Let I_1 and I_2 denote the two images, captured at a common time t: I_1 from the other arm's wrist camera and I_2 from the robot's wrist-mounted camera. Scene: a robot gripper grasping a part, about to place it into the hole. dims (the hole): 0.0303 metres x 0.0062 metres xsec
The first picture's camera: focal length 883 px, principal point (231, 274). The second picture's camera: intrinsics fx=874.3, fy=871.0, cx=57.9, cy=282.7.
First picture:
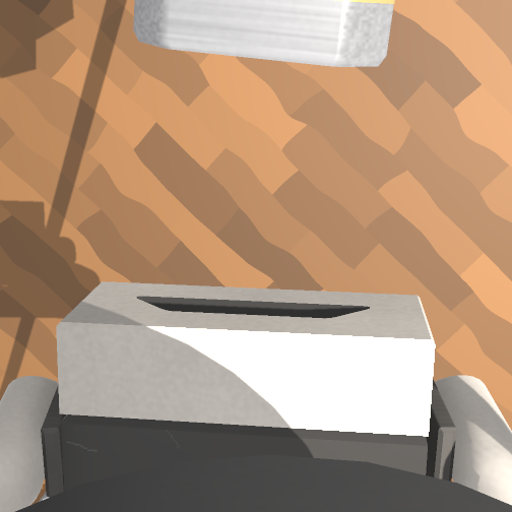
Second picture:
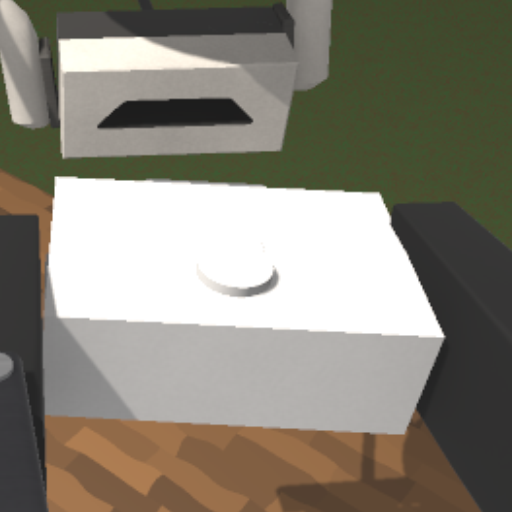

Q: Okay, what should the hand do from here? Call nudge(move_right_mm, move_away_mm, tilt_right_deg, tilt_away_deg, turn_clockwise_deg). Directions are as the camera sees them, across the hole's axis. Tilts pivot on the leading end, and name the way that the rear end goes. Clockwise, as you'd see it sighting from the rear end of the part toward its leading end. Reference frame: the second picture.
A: nudge(-0.9, 4.1, 3, 7, -2)
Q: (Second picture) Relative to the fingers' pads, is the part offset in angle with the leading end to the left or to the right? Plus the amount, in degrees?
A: 4 deg right
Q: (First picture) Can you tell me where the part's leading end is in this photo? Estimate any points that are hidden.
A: (253, 55)
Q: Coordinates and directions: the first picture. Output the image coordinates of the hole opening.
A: (249, 307)
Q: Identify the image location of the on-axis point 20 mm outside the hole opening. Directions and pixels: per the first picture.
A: (252, 148)
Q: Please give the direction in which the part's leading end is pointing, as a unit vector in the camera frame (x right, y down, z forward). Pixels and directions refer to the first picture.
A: [-0.08, 0.94, 0.34]
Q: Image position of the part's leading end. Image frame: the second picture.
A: (203, 195)
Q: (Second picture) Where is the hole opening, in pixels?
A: (176, 113)
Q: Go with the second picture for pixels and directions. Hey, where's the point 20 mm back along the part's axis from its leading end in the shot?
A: (214, 269)
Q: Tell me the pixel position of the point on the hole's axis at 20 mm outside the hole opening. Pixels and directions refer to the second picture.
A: (192, 175)
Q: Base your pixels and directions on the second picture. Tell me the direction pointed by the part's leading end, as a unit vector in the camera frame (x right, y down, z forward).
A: [0.04, -0.62, 0.78]
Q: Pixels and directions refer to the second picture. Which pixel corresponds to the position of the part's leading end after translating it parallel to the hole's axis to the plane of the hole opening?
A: (176, 94)
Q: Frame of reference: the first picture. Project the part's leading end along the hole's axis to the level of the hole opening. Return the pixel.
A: (248, 317)
